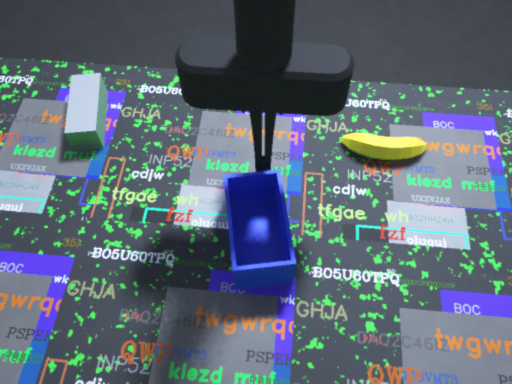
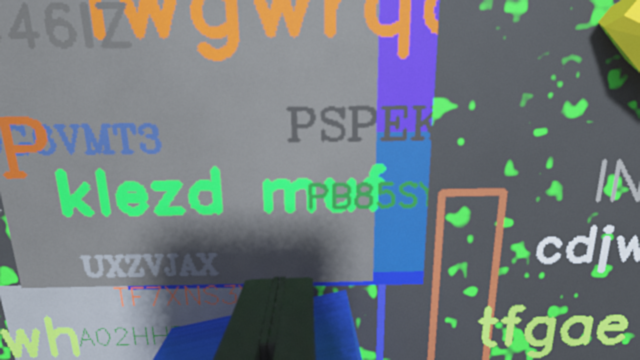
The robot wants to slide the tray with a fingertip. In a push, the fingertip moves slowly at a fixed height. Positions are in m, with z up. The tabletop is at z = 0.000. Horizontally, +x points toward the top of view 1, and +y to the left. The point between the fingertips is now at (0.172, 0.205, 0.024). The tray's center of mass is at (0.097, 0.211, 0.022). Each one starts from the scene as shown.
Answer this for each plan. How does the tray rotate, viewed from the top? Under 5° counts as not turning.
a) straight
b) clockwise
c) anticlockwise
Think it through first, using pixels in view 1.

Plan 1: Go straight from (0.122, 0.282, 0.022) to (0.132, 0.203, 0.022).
Center of mass: (257, 230)
Path: (192, 209) to (265, 202)
Looking along the push, its line passes 0.034 m left of the center of mass.
Pushing on the left turns it clockwise.
Answer: b

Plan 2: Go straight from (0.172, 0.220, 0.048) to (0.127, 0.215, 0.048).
Center of mass: (257, 230)
Path: (249, 158) to (254, 193)
The line of the push goes through the center of mass.
That leaves almost no lever to turn it.
Answer: a

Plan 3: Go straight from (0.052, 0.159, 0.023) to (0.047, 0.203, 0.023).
Center of mass: (257, 230)
Path: (309, 270) to (266, 275)
Looking along the push, its line passes 0.051 m left of the center of mass.
Pushing on the left turns it clockwise.
Answer: b

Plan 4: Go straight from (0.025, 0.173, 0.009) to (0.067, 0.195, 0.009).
Center of mass: (257, 230)
Path: (296, 300) to (273, 262)
The line of the push goes through the center of mass.
That leaves almost no lever to turn it.
Answer: a

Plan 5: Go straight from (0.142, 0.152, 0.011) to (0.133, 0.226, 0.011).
Center of mass: (257, 230)
Path: (310, 199) to (245, 206)
Looking along the push, its line passes 0.038 m right of the center of mass.
Pushing on the right turns it counterclockwise.
Answer: c
